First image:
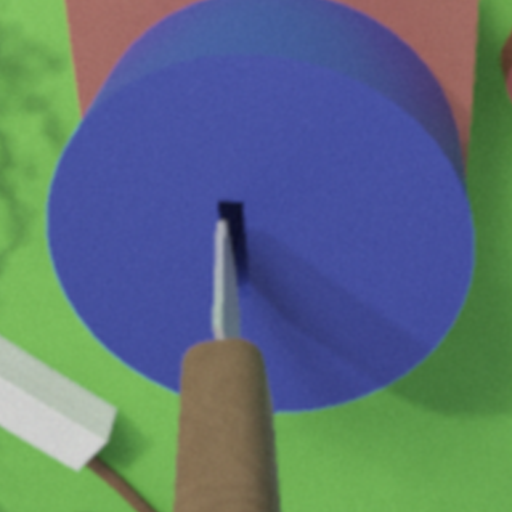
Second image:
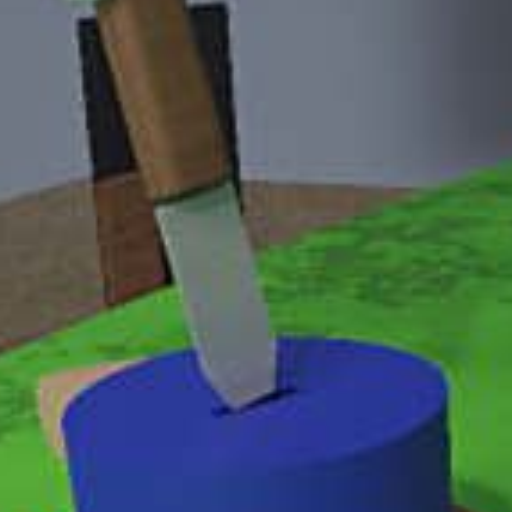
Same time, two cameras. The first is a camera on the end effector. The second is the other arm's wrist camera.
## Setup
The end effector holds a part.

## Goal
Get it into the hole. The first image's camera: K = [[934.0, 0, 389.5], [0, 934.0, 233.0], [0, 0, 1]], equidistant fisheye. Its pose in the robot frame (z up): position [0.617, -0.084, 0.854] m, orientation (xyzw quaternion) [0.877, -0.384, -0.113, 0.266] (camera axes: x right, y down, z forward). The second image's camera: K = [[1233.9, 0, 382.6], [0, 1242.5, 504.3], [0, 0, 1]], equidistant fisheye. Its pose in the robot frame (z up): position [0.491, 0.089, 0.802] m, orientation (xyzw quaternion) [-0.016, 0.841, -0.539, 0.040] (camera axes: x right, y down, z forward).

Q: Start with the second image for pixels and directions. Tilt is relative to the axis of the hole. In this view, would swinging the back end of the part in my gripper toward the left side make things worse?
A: Yes
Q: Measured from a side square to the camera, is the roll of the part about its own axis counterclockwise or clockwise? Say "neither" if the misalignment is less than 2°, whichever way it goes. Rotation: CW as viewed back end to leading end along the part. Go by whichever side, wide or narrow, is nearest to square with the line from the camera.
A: counterclockwise
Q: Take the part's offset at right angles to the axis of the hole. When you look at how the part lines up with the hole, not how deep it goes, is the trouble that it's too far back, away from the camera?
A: No
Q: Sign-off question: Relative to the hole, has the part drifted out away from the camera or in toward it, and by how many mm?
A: In toward the camera, 1.4 mm
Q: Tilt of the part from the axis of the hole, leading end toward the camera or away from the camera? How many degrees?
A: toward, 3°
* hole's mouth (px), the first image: (234, 250)
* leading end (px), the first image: (228, 245)
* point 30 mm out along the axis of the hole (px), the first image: (208, 369)
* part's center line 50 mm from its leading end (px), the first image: (228, 428)
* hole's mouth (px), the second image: (258, 400)
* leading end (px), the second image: (253, 400)
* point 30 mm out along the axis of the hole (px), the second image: (244, 243)
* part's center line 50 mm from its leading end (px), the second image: (178, 139)
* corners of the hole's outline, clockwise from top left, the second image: (207, 411), (295, 385), (308, 390), (219, 417)
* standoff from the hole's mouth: 0.7 mm
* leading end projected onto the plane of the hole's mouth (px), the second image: (253, 403)
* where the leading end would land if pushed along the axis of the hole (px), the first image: (229, 243)
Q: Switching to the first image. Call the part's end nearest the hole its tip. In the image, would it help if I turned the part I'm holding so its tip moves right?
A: Yes
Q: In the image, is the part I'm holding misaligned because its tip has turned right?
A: No
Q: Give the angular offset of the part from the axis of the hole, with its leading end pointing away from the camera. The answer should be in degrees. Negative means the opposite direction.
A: 10
